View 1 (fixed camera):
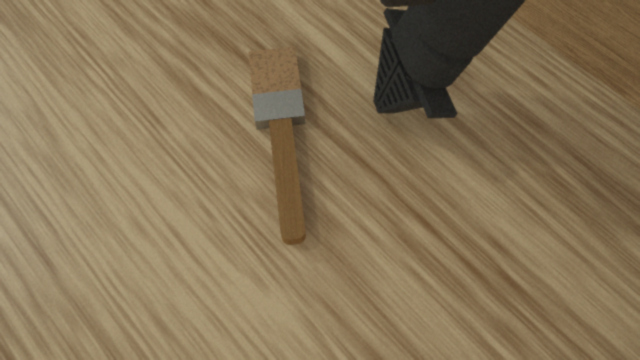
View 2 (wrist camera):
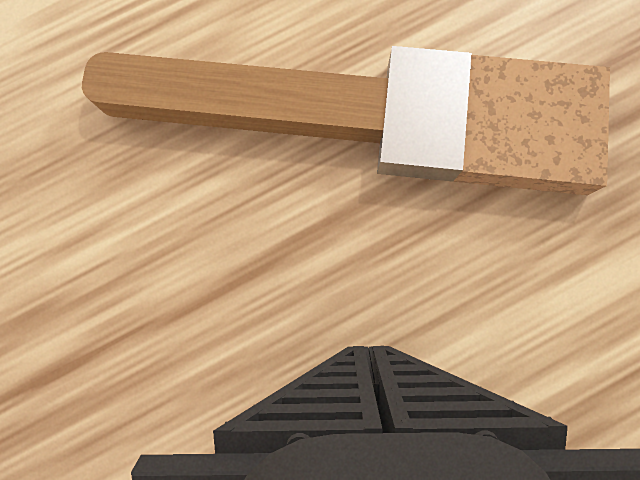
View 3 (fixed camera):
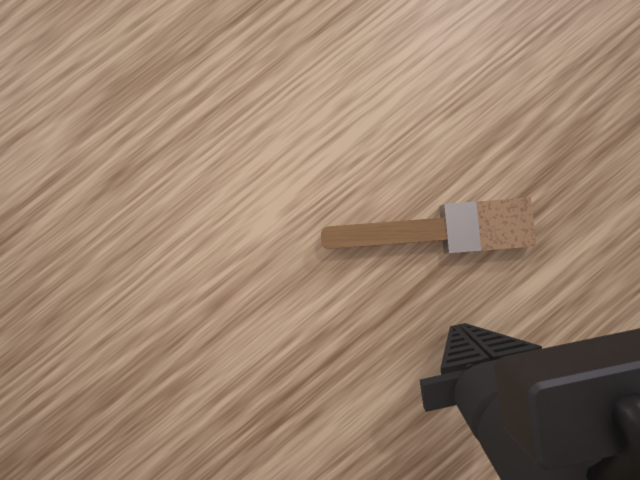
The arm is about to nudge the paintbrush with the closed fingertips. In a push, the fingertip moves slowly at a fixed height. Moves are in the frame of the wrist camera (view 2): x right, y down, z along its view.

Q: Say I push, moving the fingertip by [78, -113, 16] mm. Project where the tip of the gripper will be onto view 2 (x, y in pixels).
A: [592, 27]

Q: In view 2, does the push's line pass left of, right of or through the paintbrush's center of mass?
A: Right of it

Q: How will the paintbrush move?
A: It slides, and turns counterclockwise by about 30° (seen from above).
